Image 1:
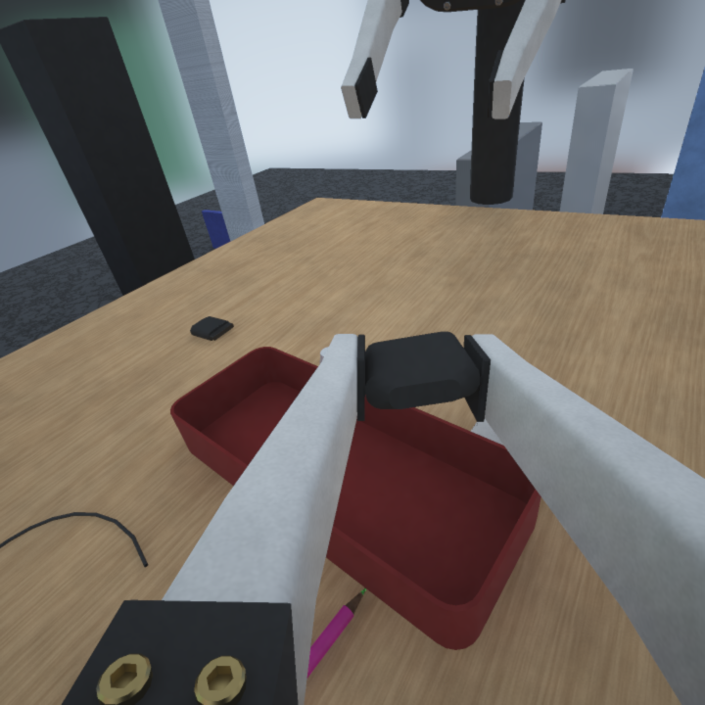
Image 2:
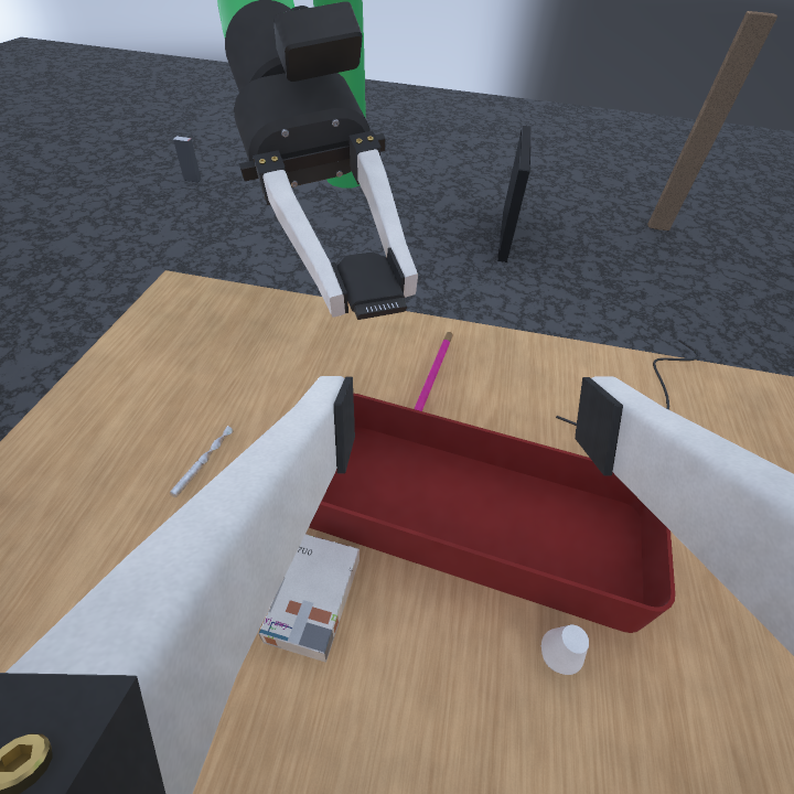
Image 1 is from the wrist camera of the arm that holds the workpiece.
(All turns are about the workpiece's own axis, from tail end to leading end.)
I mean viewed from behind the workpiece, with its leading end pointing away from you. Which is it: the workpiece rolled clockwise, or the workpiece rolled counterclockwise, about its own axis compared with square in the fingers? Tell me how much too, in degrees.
Counterclockwise, 10.0 deg

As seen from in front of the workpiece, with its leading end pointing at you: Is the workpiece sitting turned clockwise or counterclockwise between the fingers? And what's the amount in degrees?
Clockwise, 10.0 deg

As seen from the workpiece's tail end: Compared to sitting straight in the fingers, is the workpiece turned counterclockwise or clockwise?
Counterclockwise

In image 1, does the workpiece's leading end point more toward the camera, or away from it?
Away
